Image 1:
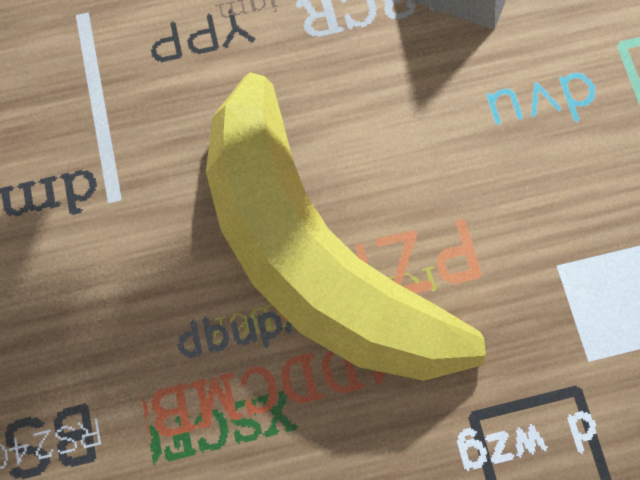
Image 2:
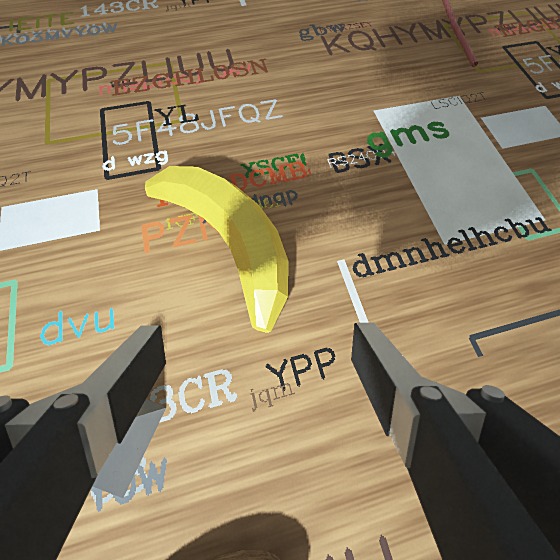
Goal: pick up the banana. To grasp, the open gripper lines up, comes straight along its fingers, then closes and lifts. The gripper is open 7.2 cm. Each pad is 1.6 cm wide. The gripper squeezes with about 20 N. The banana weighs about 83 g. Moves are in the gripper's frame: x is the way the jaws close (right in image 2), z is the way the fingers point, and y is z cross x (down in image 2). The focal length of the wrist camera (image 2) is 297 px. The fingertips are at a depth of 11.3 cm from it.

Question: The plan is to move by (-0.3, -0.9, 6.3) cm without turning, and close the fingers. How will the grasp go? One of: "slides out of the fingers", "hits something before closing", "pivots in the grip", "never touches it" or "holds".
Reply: never touches it

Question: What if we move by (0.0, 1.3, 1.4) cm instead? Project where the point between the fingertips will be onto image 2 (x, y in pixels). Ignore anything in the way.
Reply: (260, 353)

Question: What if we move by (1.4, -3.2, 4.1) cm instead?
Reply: (290, 239)
